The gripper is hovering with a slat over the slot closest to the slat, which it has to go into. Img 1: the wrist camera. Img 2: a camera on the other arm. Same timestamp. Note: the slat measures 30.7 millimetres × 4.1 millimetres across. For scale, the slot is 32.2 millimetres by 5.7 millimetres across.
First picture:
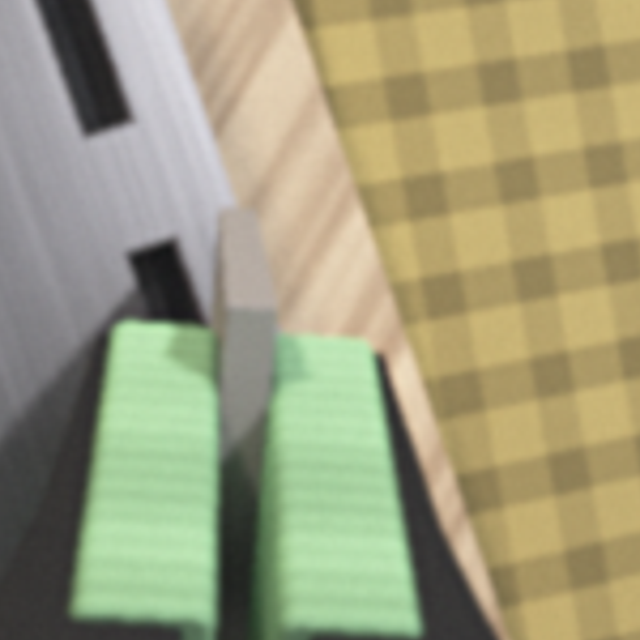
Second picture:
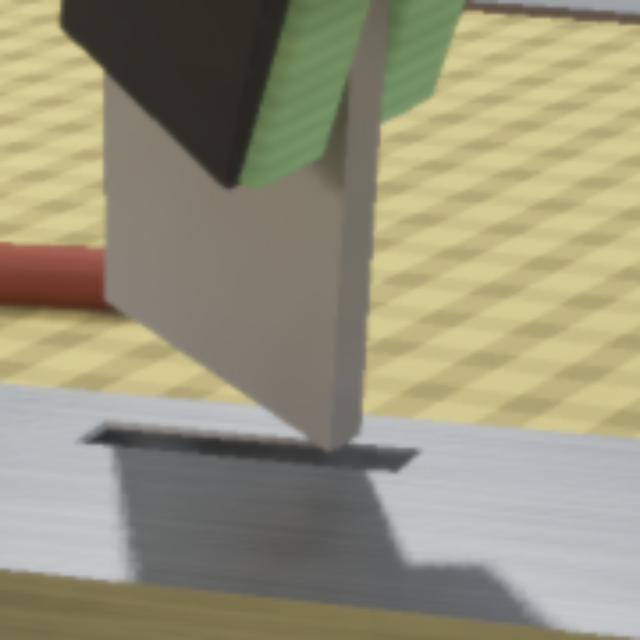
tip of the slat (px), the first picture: (227, 340)
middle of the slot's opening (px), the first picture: (197, 374)
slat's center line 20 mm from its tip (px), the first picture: (230, 390)
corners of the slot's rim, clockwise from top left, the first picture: (129, 254), (173, 239), (263, 491), (220, 508)
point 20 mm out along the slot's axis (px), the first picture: (233, 370)
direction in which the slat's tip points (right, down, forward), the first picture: [-0.04, -0.32, 0.95]
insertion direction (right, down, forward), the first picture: [-0.24, -0.01, 0.97]
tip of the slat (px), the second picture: (230, 367)
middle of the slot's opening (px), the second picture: (247, 446)
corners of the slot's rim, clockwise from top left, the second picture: (80, 441), (107, 422), (417, 450), (394, 470)
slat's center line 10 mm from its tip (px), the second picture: (232, 279)
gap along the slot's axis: 6.3 mm
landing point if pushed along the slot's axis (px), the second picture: (234, 432)
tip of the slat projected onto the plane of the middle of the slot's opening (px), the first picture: (216, 342)

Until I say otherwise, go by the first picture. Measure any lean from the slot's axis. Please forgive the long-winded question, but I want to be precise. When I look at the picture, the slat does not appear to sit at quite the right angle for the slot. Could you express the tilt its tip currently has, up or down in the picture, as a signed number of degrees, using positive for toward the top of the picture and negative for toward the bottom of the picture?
+18°

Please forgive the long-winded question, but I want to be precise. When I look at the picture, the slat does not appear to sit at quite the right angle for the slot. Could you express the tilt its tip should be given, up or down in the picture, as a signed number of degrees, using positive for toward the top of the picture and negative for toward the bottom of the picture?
-18°

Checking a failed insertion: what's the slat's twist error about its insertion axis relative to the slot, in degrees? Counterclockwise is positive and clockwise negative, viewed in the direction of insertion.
-22°

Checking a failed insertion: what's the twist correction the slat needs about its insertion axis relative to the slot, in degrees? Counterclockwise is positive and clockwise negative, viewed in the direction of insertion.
22°

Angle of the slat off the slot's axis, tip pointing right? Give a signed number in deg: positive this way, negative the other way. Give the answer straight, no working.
11

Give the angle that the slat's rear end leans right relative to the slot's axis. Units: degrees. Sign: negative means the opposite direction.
-11

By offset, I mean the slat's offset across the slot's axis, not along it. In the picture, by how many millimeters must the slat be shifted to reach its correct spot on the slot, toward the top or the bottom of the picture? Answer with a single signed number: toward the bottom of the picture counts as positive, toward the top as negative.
+3.9 mm

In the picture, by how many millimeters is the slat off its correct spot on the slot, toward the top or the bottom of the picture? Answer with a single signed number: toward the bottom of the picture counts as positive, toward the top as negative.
-3.9 mm
